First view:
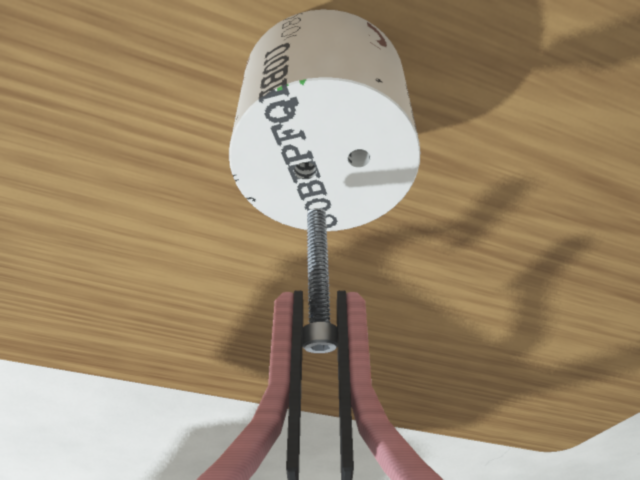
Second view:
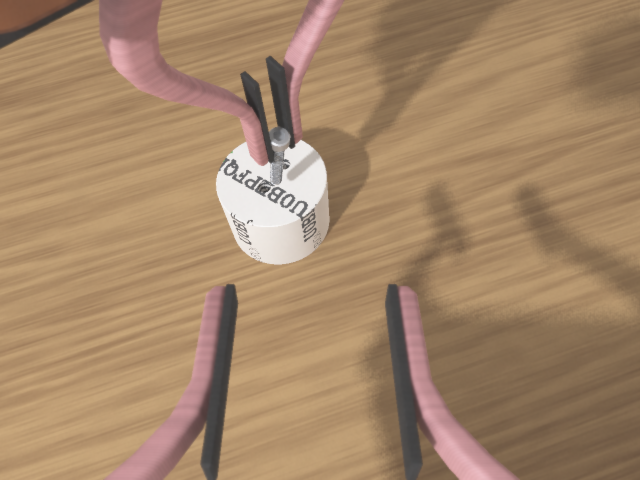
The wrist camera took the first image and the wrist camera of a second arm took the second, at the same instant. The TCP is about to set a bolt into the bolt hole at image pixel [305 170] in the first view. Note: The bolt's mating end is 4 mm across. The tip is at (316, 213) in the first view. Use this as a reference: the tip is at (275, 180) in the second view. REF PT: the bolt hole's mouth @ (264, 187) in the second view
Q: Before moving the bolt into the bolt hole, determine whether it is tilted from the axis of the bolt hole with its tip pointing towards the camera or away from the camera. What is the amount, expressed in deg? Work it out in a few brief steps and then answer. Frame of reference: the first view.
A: Tip at (316, 213)
20 mm back along its center line: (319, 304)
If it were straight, that would be at (316, 292)
The difference has a component of 14.6 px away from the camera
At about 3.43 px/mm, that's 14.6 / 3.43 = 4.3 mm
Its back end leans asin(4.3 / 20) = 12° that way, so its tip points towards the camera
Answer: 12° towards
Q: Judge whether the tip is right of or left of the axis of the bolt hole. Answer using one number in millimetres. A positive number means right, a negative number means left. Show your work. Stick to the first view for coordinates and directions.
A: Tip at (316, 213), bolt hole at (305, 170)
Gap along the axis ≈ 7.3 mm
Pushed straight in, it lands at (316, 189)
Its miss has a component of 11.7 px right
Scale that way ≈ 4.83 px/mm
Offset = 11.7 / 4.83 = 2.4 mm
Answer: 2.4
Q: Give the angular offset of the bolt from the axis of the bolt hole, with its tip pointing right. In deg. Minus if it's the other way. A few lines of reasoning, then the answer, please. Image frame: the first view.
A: Tip at (316, 213)
20 mm back along its center line: (319, 304)
If it were straight, that would be at (316, 292)
The difference has a component of 3.6 px right
At about 5.64 px/mm, that's 3.6 / 5.64 = 0.6 mm
Its back end leans asin(0.6 / 20) = 2° that way, so its tip points left
Answer: -2
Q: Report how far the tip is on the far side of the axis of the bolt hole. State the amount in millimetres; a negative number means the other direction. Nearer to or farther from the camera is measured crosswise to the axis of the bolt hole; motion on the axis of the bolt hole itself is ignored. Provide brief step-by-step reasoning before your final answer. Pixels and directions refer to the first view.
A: The first view: tip at (316, 213), bolt hole at (305, 170)
The second view: tip at (275, 180), bolt hole at (264, 187)
Let g be the gap along the axis, d the offset away from the first view's camera, and s the offset to the right in the first view
s ≈ 2.4 mm
In the first view it looks 8.3 mm out along the axis: 0.63 g + 0.78 d - 0.01 s = 8.3
In the second view it looks 1.3 mm out along the axis: 0.57 g - 0.76 d + 0.33 s = 1.3
Solving: g = 7.3 mm, d = 4.8 mm
Answer: 4.8
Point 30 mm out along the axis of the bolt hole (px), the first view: (301, 286)
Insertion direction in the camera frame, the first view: [0.00, -0.72, 0.69]
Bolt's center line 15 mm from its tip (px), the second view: (277, 158)
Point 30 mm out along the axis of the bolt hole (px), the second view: (250, 129)
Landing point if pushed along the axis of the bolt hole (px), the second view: (278, 192)
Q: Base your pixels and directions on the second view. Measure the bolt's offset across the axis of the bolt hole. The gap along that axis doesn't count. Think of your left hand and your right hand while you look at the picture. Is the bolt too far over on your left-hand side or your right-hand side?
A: It's too far over on the right-hand side.
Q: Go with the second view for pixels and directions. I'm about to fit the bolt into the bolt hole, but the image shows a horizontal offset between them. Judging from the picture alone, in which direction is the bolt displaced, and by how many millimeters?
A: Right, 4.2 mm.
